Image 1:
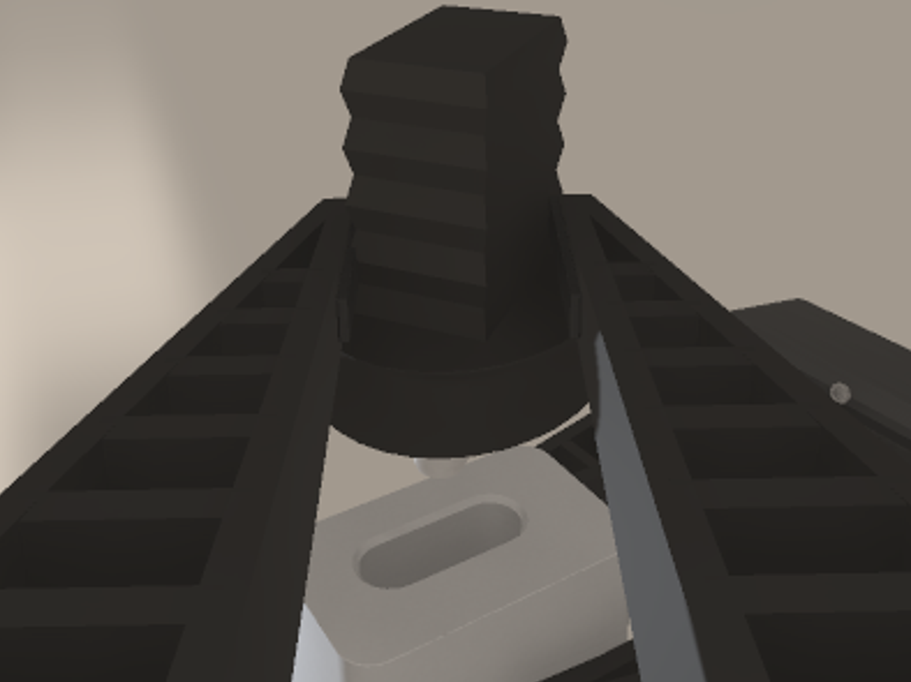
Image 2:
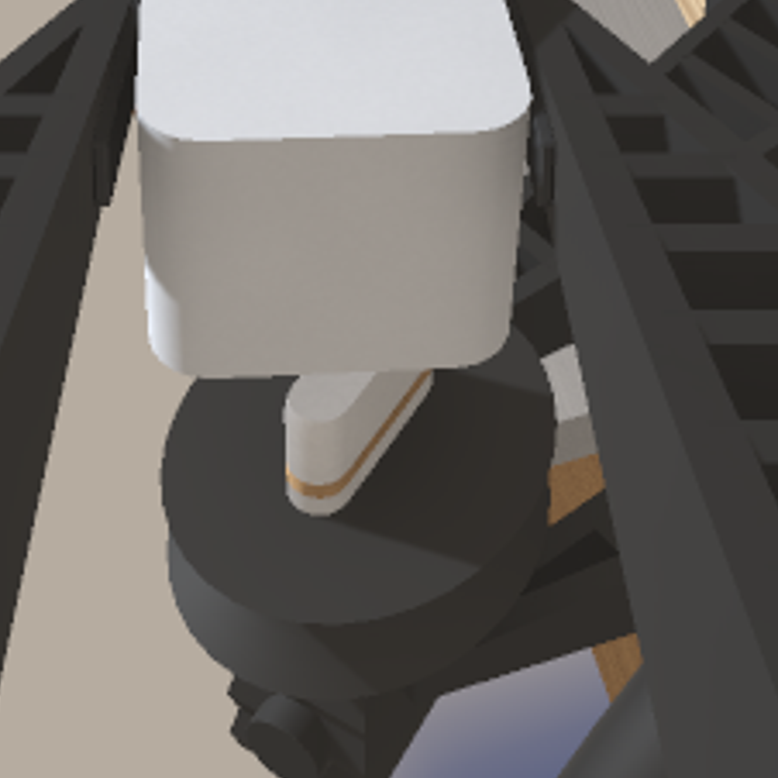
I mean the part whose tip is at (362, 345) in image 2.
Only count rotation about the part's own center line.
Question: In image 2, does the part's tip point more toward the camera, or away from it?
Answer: Toward
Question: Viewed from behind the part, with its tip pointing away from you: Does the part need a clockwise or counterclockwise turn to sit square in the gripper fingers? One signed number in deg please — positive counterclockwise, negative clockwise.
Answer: +23.2
